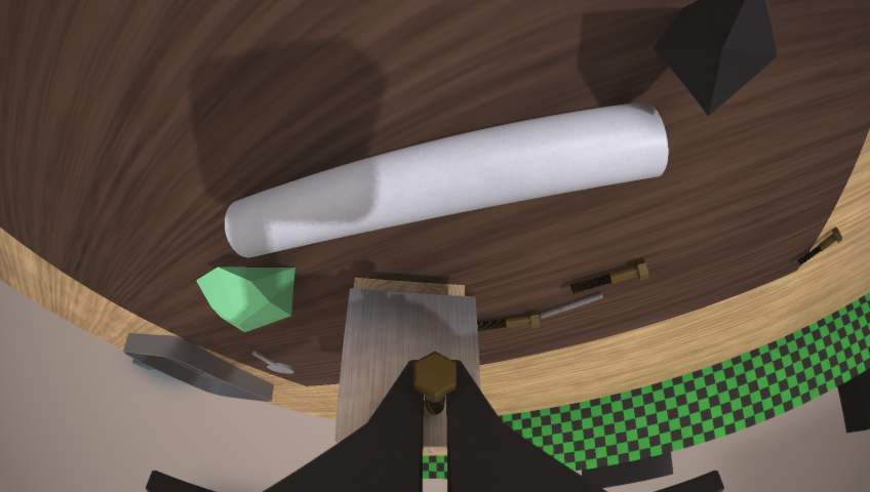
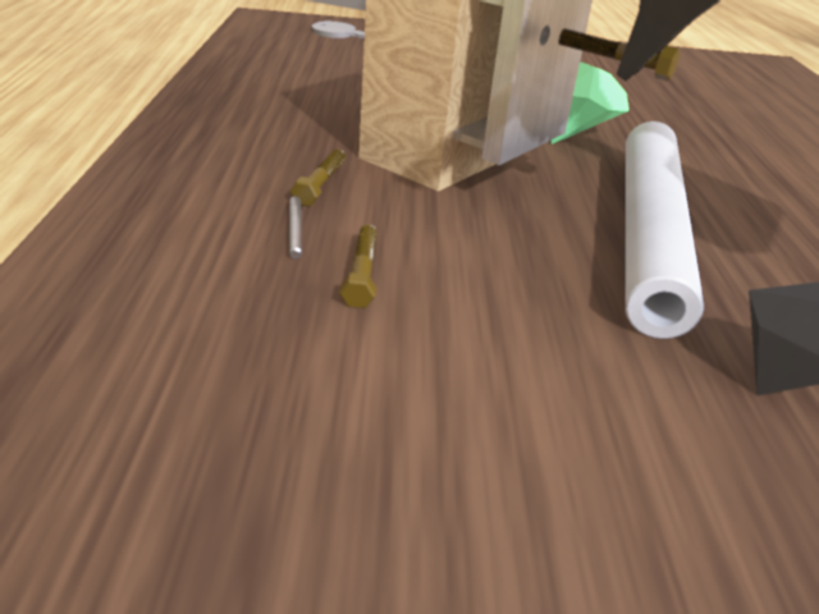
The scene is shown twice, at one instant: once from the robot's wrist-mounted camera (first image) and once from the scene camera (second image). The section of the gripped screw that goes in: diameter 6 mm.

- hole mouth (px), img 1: x=432, y=406
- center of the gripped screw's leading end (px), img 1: x=435, y=406
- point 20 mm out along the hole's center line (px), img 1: x=441, y=395
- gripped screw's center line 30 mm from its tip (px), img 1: x=435, y=383
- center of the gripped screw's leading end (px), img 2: x=561, y=36
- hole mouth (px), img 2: x=544, y=35
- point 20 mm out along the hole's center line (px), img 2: x=596, y=49
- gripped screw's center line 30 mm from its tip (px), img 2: x=646, y=58
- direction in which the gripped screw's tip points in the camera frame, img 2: [-0.85, -0.37, 0.37]
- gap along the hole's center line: 6.3 mm
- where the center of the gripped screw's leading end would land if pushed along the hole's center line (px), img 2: x=545, y=32
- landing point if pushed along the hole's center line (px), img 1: x=432, y=409
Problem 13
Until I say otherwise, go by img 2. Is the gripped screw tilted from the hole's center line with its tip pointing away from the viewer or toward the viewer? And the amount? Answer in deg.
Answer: toward, 8°
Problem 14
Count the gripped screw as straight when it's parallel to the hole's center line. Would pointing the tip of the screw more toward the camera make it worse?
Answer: Yes
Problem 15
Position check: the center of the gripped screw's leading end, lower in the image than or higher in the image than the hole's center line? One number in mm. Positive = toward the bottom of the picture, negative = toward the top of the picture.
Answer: -1.1
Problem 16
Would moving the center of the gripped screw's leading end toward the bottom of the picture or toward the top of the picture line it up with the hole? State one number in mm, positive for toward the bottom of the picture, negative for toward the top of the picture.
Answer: 1.1
